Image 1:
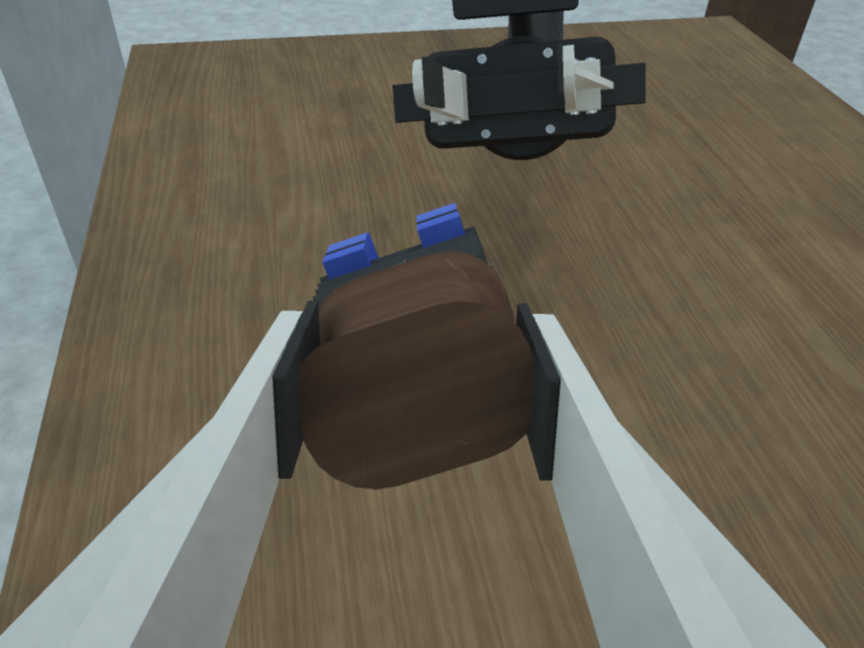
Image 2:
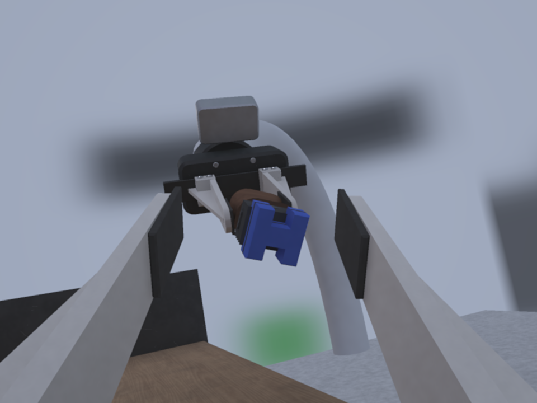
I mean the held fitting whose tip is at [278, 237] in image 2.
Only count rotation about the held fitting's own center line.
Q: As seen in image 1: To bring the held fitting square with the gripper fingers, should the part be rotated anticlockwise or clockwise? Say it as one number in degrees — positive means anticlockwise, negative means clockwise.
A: -20

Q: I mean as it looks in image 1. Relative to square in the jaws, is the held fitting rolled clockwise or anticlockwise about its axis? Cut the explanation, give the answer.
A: anticlockwise

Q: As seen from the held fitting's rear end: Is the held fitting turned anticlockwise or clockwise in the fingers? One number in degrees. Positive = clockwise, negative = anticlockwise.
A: -20
